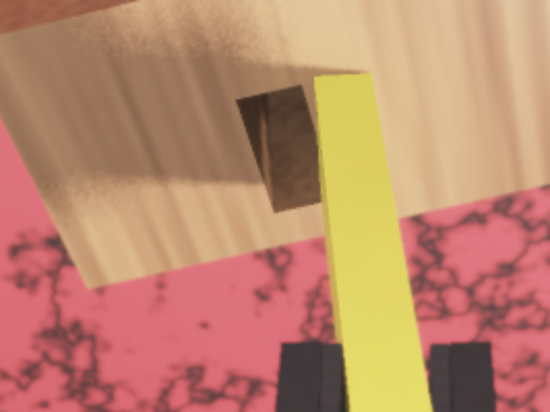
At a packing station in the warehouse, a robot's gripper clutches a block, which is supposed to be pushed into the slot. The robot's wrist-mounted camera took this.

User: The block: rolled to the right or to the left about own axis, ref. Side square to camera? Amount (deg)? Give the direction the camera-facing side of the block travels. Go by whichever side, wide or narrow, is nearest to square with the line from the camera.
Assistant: 5° right

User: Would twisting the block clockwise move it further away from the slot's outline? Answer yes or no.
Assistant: Yes

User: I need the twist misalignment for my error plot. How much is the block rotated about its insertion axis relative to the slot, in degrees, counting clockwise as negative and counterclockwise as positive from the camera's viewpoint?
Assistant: -11°

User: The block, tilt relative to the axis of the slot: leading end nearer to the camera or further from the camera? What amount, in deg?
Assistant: 0°

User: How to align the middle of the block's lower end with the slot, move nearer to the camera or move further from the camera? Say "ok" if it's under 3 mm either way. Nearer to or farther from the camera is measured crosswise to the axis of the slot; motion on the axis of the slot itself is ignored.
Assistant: ok

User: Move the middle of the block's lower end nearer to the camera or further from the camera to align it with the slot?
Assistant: further

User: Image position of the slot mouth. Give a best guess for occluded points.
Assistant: [287, 151]

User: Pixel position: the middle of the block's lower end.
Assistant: [344, 131]

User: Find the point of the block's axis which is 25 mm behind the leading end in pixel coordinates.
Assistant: [360, 244]

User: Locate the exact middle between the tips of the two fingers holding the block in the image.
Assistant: [386, 400]

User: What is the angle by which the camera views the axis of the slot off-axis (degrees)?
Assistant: 33

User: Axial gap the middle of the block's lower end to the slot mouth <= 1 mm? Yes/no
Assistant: yes

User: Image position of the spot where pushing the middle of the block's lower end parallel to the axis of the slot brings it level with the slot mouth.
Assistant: [344, 131]

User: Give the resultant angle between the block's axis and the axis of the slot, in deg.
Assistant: 0
